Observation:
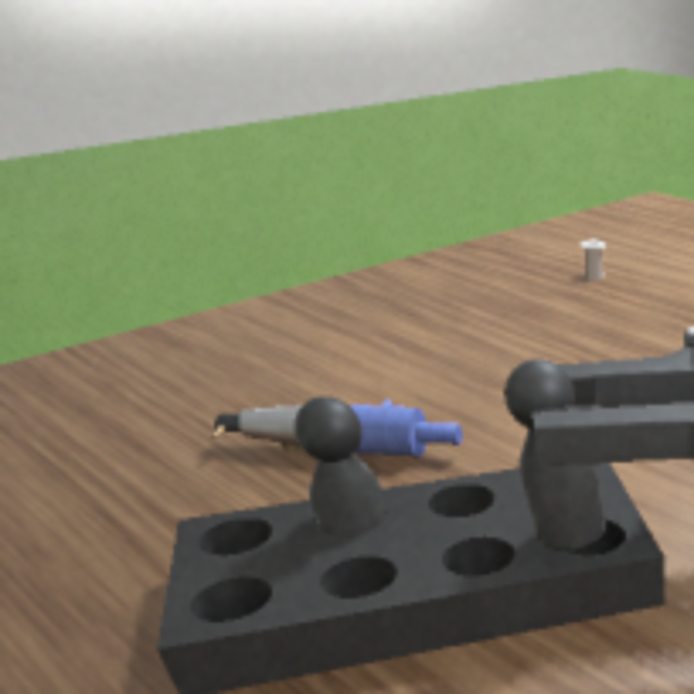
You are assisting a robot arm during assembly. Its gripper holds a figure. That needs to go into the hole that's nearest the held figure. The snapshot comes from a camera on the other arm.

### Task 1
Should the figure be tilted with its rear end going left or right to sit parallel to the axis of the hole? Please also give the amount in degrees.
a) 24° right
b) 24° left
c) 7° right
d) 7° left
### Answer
c

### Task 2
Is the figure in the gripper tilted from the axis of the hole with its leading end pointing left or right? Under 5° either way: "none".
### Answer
right

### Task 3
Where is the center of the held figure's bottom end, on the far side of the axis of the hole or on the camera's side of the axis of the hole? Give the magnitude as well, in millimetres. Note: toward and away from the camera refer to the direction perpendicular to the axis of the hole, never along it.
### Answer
1 mm to the far side

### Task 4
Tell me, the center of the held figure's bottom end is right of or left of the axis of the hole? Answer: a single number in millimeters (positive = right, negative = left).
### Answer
-6

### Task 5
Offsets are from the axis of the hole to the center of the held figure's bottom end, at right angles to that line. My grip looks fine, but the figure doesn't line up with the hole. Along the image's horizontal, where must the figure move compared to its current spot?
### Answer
To the right of it.
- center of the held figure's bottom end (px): [571, 532]
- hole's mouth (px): [591, 536]
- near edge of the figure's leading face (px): [573, 549]
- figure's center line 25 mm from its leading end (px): [553, 456]
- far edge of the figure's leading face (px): [570, 515]
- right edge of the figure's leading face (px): [604, 526]
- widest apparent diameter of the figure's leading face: 66 px
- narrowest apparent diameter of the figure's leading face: 34 px
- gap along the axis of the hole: 1 mm
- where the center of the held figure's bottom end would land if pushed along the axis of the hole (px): [572, 536]
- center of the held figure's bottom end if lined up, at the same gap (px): [591, 532]
